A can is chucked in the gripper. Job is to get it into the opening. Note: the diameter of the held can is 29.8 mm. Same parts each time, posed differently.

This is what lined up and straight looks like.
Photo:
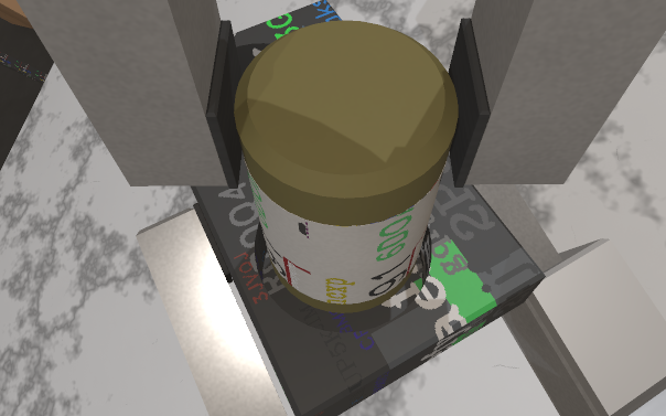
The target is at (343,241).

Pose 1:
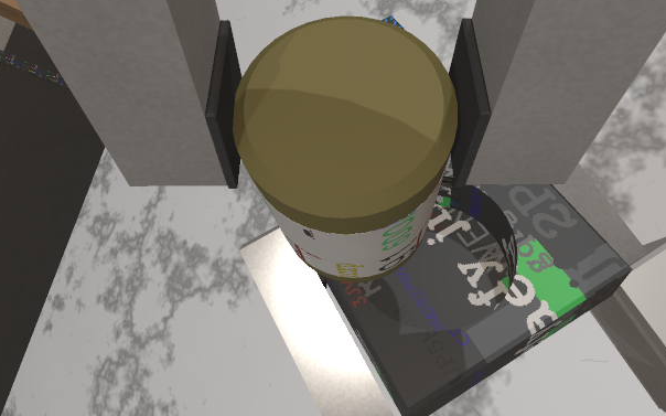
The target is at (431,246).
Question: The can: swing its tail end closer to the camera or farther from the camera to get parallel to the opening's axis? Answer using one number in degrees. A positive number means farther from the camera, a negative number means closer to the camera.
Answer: 10
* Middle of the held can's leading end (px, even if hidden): (354,210)
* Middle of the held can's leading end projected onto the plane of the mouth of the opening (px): (359,233)

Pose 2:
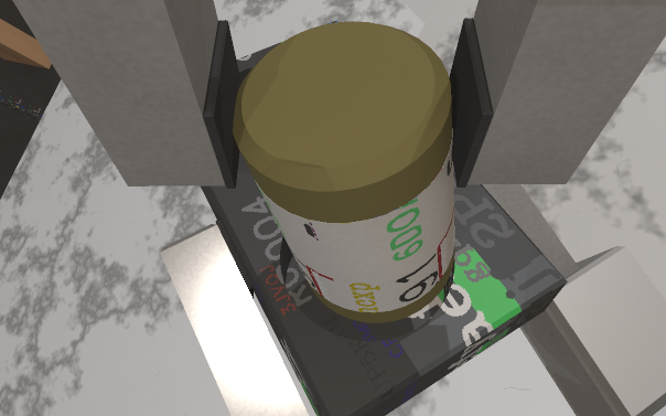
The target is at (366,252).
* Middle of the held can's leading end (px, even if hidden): (377,251)
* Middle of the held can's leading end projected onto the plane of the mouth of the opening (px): (376,259)

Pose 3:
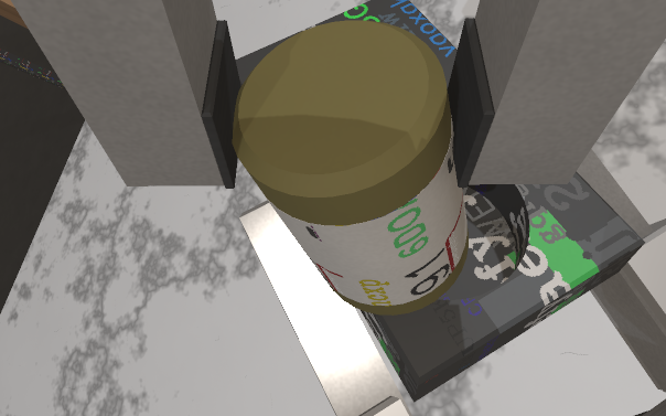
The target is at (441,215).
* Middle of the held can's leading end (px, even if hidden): (392,243)
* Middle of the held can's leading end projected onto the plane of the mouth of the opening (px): (392,249)

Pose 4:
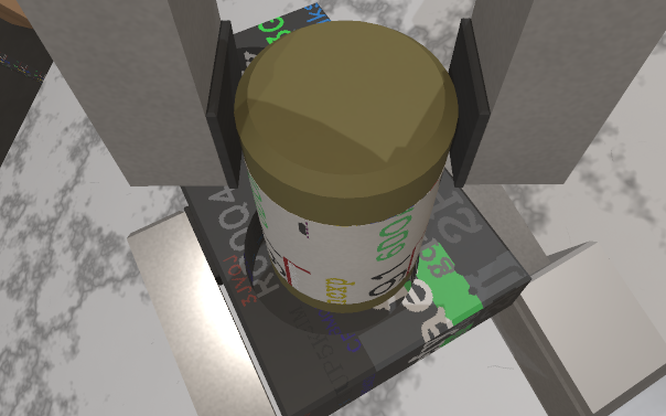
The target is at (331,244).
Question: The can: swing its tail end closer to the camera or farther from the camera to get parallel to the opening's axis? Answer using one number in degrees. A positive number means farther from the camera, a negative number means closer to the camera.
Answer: 0
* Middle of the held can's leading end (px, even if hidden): (343,241)
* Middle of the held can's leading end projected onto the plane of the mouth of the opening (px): (342,244)

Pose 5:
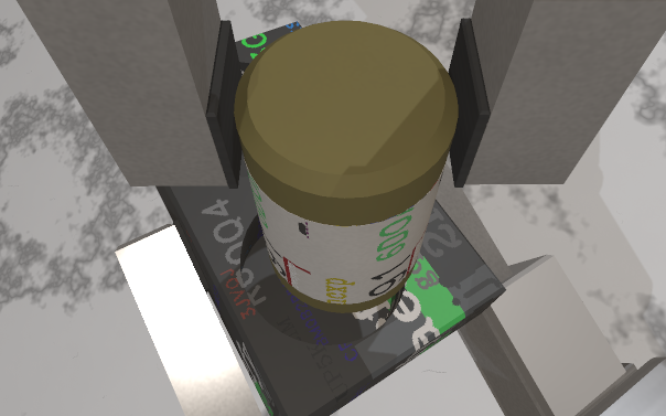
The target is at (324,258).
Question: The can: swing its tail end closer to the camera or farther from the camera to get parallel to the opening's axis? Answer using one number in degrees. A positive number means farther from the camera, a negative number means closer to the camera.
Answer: 3
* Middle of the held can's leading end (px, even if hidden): (343,241)
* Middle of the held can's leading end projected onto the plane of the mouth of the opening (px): (337,258)
